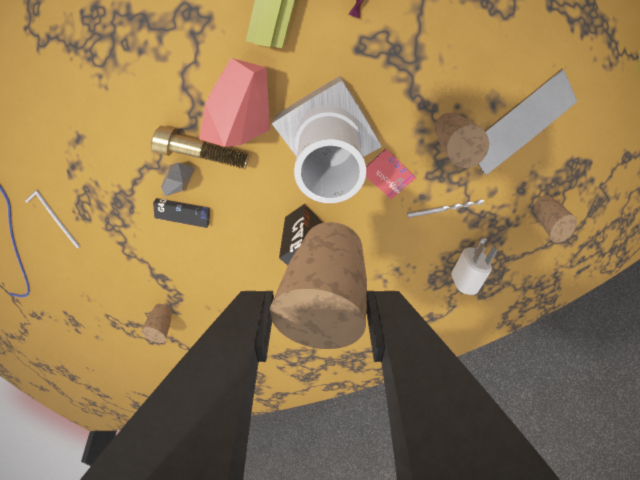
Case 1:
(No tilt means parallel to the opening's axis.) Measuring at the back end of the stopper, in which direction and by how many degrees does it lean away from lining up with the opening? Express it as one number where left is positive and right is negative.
+9.4°
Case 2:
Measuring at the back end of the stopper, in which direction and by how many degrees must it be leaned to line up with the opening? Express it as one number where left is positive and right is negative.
-9.4°
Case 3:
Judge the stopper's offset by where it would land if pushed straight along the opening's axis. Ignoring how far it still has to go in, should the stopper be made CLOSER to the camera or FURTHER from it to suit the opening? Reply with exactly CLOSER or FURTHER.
CLOSER
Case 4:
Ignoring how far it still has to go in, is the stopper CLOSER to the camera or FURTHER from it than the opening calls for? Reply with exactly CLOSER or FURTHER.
FURTHER
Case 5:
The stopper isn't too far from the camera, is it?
Yes, it is.
